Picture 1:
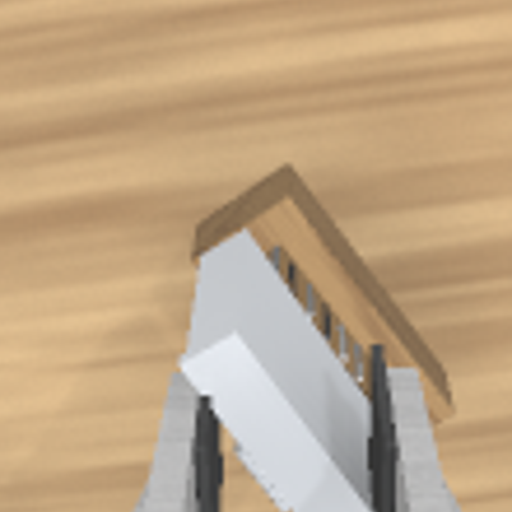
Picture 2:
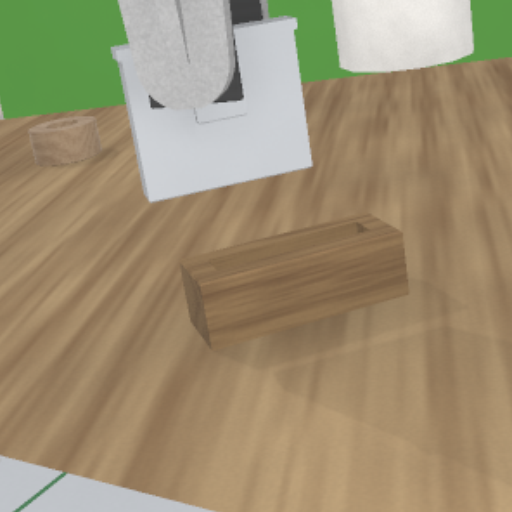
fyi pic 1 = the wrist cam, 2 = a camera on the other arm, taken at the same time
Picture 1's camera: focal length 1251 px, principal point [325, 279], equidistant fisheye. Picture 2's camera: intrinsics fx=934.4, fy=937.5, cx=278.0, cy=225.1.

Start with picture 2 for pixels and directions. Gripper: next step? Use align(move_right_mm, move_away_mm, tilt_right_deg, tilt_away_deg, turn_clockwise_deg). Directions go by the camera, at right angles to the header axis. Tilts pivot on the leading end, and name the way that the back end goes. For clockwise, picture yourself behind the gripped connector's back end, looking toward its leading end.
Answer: align(9.9, 1.7, 0, 0, -3)

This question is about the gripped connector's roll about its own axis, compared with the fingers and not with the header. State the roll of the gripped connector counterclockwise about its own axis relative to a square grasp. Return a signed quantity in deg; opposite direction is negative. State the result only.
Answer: 32
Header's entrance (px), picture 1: [327, 342]
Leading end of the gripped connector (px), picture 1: [294, 339]
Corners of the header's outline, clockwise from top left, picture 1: [239, 270], [280, 243], [410, 409], [371, 433]
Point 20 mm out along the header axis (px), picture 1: [332, 416]
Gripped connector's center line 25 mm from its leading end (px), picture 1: [295, 446]
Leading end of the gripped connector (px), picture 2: [228, 181]
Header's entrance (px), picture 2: [289, 245]
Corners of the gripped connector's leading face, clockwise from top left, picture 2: [144, 195], [302, 160], [312, 167], [149, 203]
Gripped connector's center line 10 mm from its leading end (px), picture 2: [220, 131]
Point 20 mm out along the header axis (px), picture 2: [275, 148]
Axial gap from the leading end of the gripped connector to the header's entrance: 15.5 mm
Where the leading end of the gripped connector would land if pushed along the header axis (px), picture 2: [241, 255]
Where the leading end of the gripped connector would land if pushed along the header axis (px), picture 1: [293, 286]
